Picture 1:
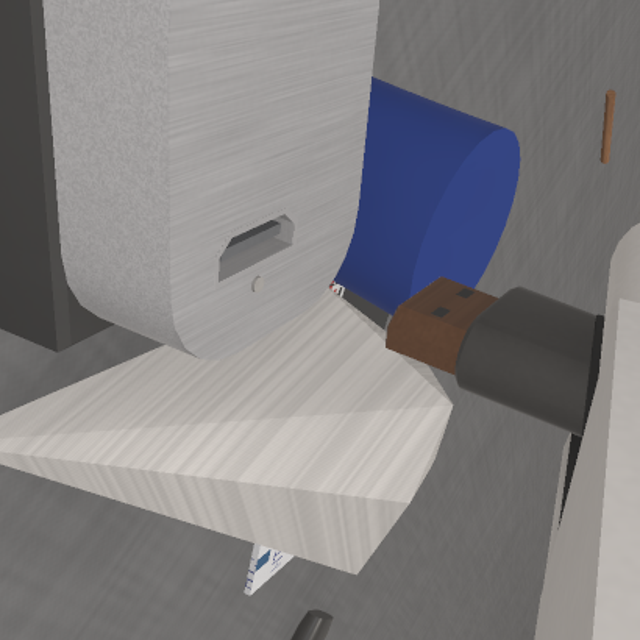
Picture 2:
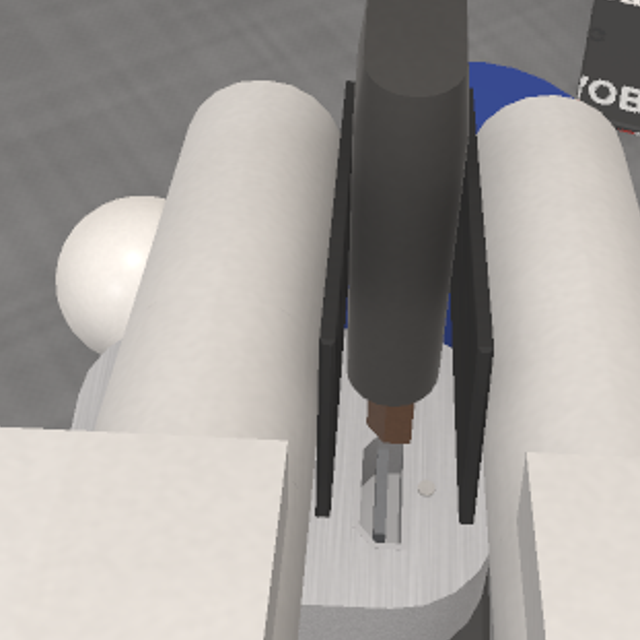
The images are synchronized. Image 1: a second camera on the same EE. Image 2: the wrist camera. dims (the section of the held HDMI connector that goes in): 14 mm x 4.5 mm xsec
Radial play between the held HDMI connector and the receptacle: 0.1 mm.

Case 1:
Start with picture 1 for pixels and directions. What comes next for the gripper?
It's lined up and straight, so guide it straight in.
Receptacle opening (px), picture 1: [258, 244]
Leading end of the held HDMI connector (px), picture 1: [417, 307]
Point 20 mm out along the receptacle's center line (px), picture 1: [410, 304]
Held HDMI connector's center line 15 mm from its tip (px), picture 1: [536, 353]
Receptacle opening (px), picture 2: [381, 487]
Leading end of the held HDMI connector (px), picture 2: [390, 386]
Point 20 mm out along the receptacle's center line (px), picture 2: [389, 390]
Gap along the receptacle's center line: 20.8 mm
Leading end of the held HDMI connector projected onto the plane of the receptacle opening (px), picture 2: [381, 487]
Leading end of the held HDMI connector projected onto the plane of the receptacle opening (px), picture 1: [257, 244]
